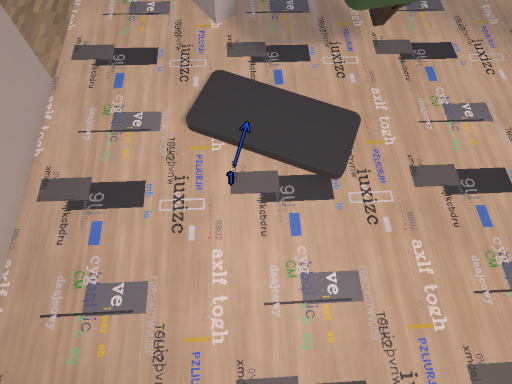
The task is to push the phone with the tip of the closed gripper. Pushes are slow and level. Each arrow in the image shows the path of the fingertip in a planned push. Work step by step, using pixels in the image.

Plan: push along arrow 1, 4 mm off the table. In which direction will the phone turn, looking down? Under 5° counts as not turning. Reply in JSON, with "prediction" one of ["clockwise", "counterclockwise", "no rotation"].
Center of mass: (273, 121)
Path: (234, 165) to (247, 122)
Looking along the push, its line passes 23 mm left of the center of mass.
Pushing on the left turns it clockwise.
Answer: {"prediction": "clockwise"}
